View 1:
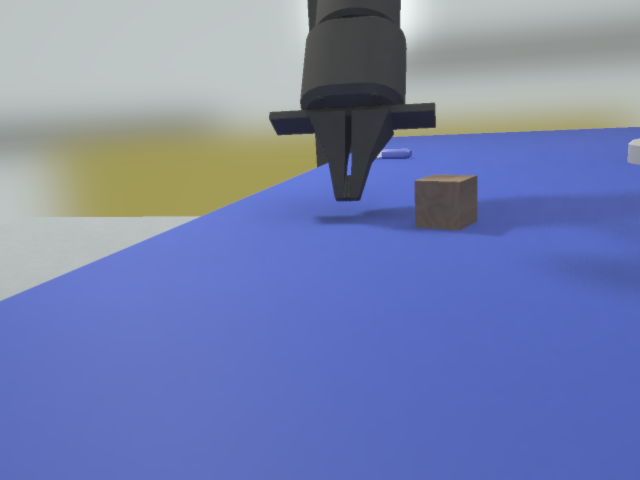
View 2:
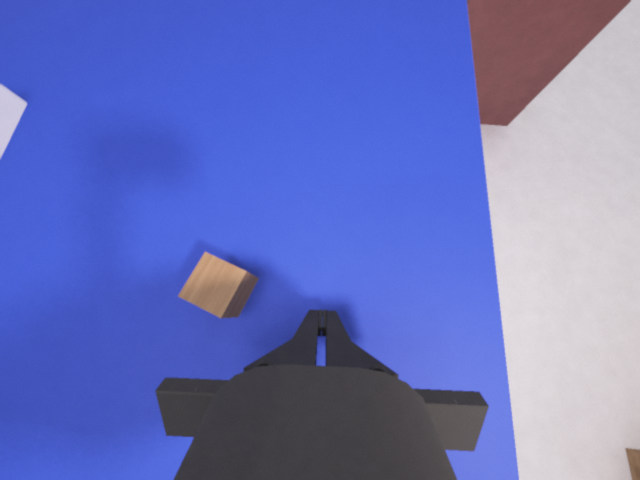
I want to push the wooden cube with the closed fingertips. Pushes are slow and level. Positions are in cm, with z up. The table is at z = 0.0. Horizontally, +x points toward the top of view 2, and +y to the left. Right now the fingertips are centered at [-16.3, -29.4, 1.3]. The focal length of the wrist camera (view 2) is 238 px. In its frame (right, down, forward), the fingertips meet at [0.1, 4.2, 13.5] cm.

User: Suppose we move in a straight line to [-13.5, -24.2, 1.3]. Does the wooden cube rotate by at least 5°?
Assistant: Yes.

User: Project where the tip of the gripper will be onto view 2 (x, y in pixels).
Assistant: [237, 265]

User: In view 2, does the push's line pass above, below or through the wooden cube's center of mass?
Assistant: Above it

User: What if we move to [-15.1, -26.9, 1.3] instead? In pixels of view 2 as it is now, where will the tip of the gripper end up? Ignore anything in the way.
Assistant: [281, 292]
